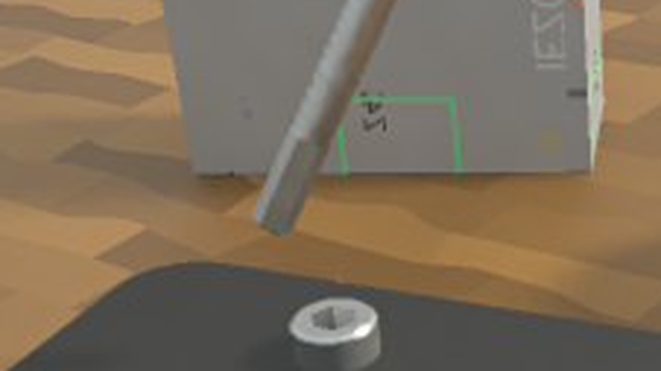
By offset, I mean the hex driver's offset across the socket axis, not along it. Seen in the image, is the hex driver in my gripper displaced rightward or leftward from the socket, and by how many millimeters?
Leftward, 4.7 mm
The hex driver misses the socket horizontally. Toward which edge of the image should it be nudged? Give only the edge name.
right
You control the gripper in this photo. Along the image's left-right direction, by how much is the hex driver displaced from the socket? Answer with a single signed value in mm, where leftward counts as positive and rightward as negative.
+4.7 mm
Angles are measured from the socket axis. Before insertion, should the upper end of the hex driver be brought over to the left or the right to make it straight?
left
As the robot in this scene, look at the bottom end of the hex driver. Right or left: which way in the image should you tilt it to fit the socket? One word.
right
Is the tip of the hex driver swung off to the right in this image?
No.
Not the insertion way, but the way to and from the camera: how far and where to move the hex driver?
3.0 mm closer to the camera
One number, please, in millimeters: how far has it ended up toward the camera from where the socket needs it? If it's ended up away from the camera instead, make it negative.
-3.0 mm
